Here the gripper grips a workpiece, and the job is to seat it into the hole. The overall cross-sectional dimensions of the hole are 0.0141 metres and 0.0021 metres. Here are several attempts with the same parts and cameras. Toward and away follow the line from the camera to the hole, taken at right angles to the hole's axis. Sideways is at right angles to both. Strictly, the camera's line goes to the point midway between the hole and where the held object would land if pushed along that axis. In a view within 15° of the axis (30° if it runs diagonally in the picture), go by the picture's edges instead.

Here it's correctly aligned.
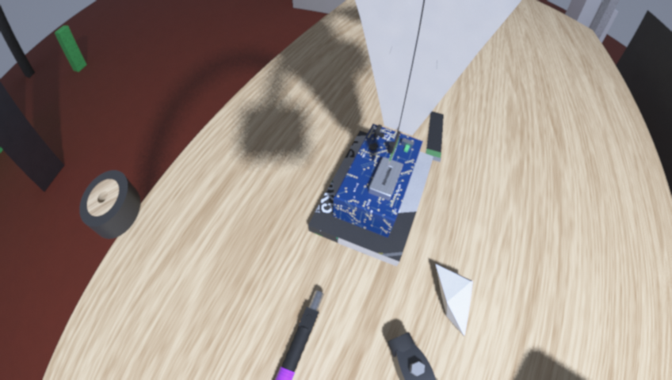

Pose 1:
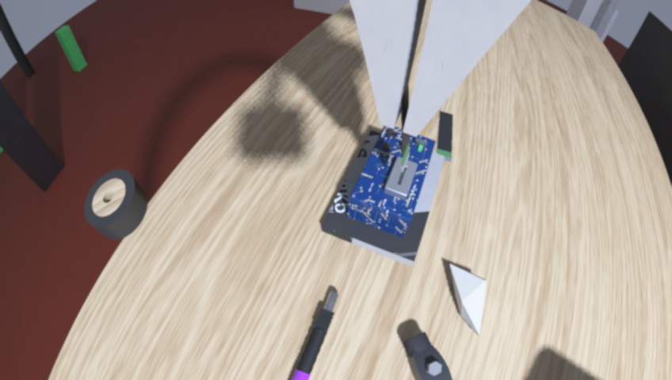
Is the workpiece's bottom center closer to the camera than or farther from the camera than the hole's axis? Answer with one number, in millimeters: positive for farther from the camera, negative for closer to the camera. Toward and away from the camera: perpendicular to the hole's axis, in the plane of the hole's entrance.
-5
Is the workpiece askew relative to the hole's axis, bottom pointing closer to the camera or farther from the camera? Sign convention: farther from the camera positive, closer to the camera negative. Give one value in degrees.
-5
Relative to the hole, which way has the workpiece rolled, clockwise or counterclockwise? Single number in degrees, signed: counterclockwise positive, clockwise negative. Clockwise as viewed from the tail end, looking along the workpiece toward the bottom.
0

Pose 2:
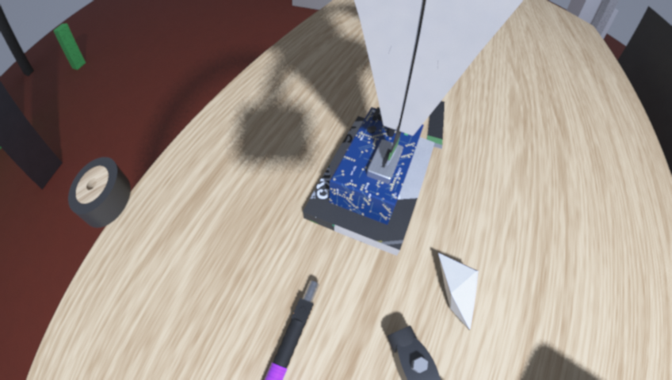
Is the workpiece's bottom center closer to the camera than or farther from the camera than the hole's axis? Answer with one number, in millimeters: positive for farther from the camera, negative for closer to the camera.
-1
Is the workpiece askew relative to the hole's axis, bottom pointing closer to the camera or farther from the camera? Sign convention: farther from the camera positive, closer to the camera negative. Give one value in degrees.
0
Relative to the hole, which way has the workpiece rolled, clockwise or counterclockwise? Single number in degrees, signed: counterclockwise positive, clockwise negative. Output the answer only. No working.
-4

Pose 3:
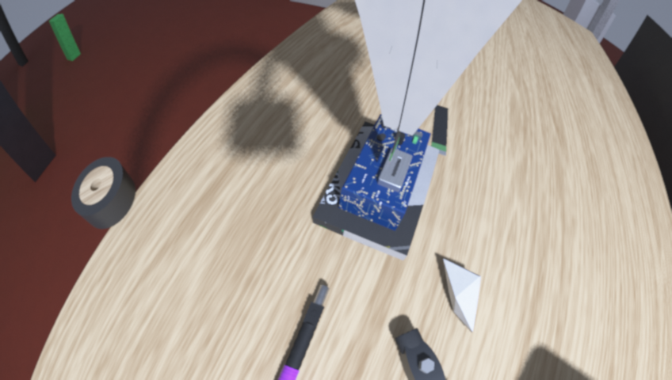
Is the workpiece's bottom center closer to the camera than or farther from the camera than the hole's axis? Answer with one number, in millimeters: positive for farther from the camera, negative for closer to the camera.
-2
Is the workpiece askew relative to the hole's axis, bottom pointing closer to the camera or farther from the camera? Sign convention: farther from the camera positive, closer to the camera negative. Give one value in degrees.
0
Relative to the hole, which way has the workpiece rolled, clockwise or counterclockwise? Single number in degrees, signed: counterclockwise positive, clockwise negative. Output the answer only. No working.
-1

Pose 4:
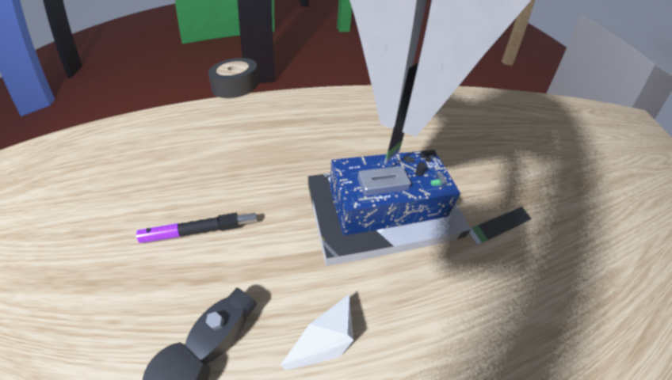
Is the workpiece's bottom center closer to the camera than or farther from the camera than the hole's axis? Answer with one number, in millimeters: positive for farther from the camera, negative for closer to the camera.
+11
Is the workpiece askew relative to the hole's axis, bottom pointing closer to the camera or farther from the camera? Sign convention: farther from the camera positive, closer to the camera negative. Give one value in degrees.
+9
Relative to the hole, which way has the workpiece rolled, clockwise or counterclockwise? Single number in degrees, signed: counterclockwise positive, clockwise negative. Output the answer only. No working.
+34

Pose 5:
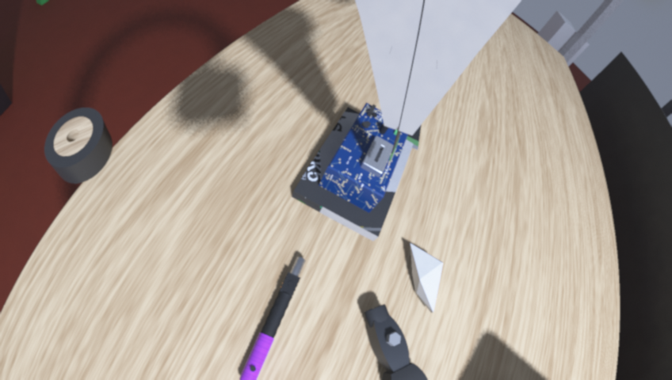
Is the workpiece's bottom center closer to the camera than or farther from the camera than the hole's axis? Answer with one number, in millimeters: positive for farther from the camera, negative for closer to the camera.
-13
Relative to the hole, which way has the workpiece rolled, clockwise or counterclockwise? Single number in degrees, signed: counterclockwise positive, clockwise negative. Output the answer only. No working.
0

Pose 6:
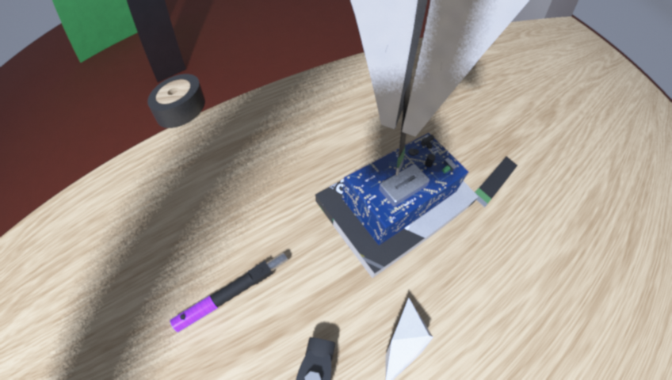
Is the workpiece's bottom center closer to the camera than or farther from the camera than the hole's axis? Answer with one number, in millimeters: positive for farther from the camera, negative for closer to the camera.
+1
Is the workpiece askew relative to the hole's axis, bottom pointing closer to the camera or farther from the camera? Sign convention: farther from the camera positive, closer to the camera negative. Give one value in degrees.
-19
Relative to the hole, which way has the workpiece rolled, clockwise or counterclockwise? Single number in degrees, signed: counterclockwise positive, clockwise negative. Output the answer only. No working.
+33

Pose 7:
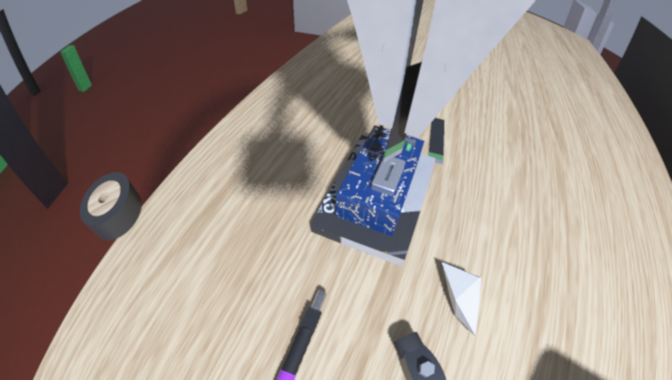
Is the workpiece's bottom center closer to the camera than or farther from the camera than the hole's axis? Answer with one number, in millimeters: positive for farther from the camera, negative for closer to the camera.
-2
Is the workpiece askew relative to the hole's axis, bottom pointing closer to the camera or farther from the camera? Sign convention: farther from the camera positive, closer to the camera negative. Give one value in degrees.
+4
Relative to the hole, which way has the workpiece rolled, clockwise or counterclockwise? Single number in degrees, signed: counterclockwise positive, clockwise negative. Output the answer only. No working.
-32
